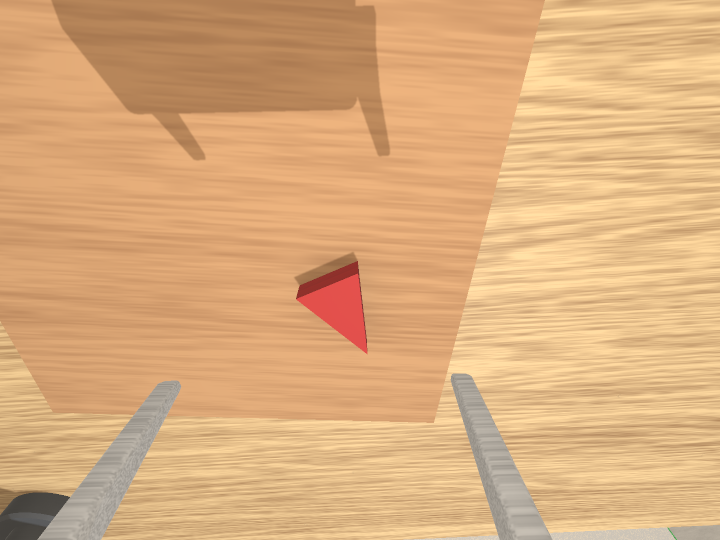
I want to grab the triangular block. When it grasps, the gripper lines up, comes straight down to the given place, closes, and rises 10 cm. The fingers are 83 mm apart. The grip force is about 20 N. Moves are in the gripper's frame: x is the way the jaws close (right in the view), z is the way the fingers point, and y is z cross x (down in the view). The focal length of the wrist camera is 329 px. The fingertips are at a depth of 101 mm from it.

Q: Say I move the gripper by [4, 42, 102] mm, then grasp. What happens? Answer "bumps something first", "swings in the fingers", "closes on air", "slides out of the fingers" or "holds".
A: holds
